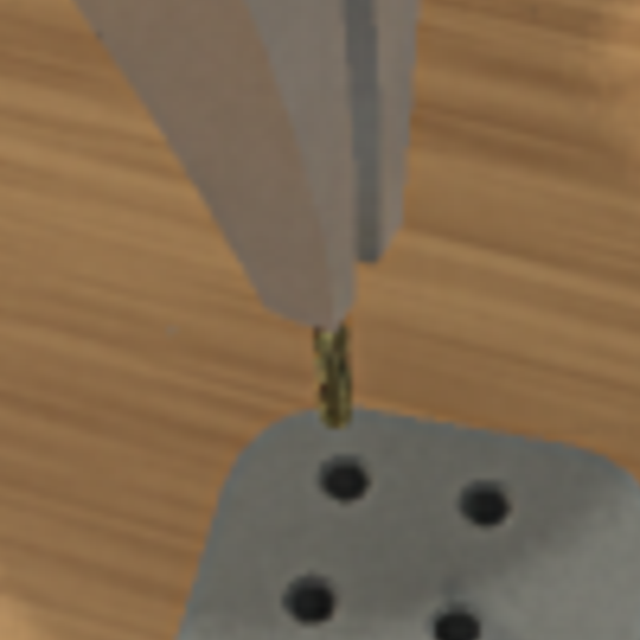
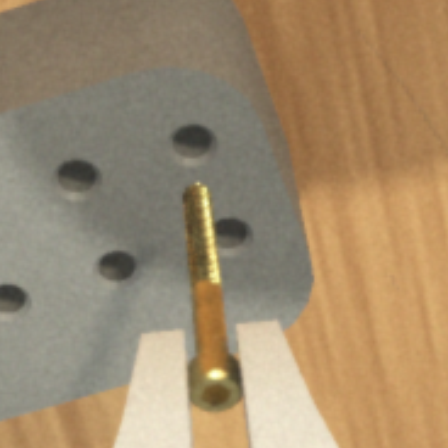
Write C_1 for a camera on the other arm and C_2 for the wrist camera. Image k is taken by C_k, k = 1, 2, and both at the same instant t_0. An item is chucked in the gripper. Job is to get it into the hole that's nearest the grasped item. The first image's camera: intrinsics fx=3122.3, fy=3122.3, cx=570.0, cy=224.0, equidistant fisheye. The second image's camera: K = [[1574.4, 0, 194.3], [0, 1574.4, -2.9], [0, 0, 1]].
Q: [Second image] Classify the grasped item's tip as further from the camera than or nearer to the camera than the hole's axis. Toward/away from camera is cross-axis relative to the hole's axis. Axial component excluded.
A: nearer
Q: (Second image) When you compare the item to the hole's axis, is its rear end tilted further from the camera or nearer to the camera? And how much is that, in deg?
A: further, 0.6°
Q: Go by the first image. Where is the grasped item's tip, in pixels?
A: [335, 416]
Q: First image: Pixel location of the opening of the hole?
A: [346, 478]
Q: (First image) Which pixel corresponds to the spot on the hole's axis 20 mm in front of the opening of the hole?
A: [338, 350]
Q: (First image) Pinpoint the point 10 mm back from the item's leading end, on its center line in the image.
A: [331, 352]
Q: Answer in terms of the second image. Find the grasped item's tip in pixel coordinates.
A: [197, 195]
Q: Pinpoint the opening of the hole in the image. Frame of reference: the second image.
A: [192, 145]
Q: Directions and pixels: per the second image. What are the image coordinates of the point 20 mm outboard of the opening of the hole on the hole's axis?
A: [204, 266]
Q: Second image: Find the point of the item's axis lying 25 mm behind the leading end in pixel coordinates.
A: [213, 371]
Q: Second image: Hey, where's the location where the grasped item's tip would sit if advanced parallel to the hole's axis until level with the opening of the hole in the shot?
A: [191, 140]
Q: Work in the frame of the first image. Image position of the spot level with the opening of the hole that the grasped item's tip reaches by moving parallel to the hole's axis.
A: [339, 476]
